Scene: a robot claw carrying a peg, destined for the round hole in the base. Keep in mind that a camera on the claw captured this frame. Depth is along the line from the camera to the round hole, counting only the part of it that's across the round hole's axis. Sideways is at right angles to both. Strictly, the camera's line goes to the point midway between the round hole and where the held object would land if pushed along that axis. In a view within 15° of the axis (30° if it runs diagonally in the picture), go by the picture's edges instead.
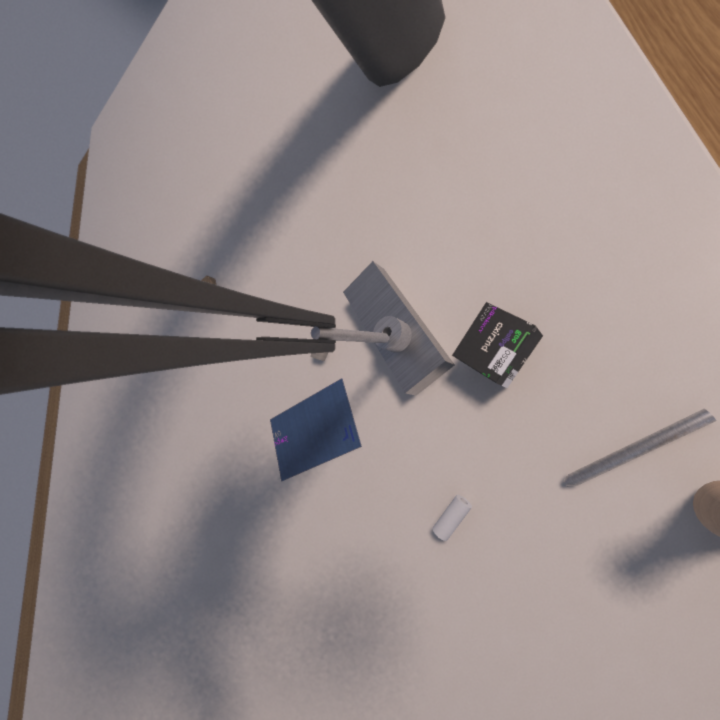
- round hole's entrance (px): [386, 332]
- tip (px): [387, 338]
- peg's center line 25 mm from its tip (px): [364, 336]
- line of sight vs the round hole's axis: 35°
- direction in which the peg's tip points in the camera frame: [0.59, -0.01, 0.81]
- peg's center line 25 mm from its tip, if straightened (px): [364, 328]
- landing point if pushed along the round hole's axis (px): [388, 339]
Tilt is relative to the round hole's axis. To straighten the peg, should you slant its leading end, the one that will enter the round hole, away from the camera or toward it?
toward
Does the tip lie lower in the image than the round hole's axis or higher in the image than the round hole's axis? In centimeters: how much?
0.34 cm lower
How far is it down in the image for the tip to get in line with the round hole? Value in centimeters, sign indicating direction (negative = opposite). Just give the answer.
-0.34
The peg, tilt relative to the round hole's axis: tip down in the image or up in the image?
up
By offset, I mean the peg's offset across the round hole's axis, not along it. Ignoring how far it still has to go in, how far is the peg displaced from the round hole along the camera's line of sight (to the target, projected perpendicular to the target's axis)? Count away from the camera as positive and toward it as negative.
-3.4 mm
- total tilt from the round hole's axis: 11°
